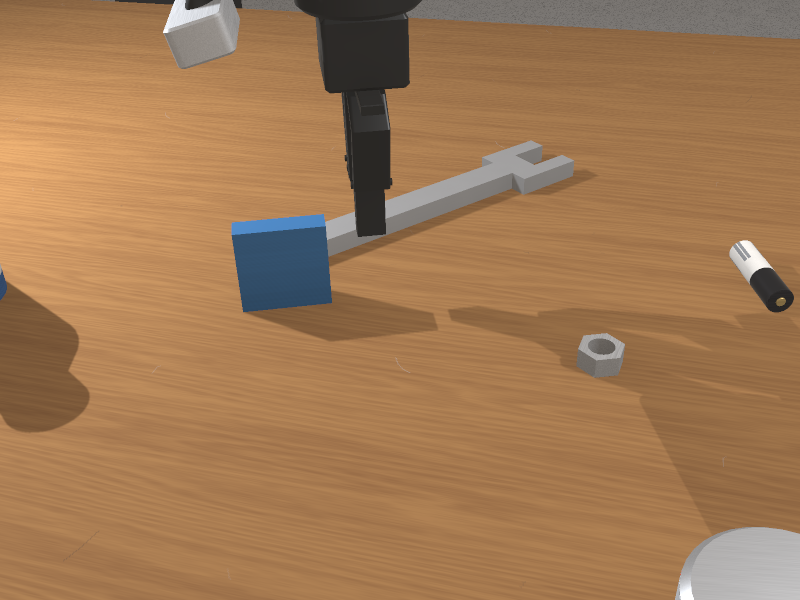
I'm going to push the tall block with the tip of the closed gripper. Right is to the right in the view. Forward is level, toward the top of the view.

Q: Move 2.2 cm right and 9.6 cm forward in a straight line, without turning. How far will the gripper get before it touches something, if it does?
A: All the way
